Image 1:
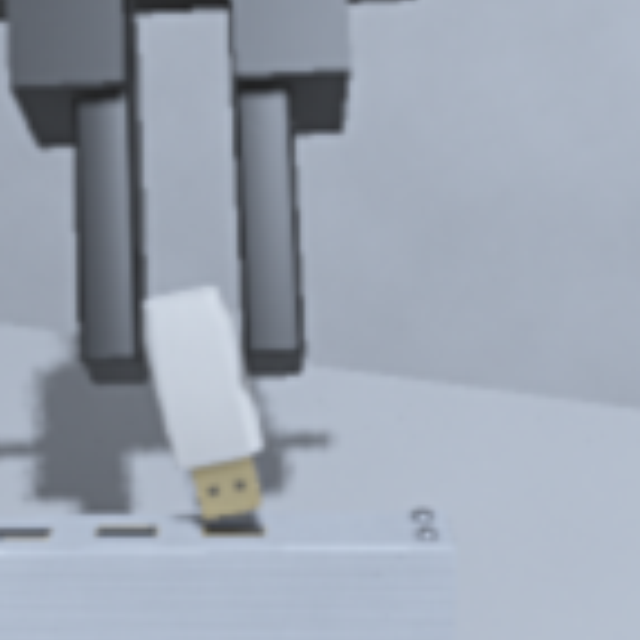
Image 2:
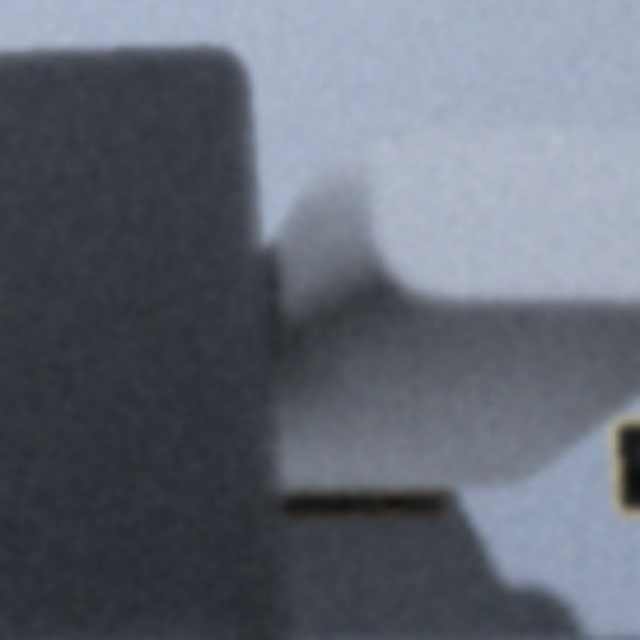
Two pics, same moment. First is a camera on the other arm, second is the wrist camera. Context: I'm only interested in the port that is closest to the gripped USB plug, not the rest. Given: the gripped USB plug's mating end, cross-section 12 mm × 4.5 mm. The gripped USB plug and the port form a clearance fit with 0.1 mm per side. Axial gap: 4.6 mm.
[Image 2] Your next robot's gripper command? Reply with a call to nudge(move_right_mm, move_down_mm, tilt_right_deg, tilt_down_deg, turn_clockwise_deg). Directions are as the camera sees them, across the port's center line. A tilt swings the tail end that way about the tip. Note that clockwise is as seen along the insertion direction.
nudge(0.0, 0.0, -11, 1, 2)
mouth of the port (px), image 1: [233, 530]
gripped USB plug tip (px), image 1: [233, 509]
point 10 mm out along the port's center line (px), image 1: [232, 484]
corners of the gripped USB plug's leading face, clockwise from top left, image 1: [204, 511], [262, 499], [262, 508], [203, 520]
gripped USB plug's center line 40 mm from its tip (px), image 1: [186, 320]
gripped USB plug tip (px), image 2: [328, 453]
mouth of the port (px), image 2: [328, 469]
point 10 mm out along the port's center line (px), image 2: [328, 433]
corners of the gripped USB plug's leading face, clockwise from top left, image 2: [213, 410], [437, 410], [442, 496], [215, 496]
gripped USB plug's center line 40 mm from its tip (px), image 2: [524, 248]
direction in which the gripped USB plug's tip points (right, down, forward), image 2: [-0.18, 0.34, 0.92]
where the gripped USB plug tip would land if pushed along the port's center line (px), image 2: [328, 469]
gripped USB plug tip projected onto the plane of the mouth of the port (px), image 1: [233, 530]
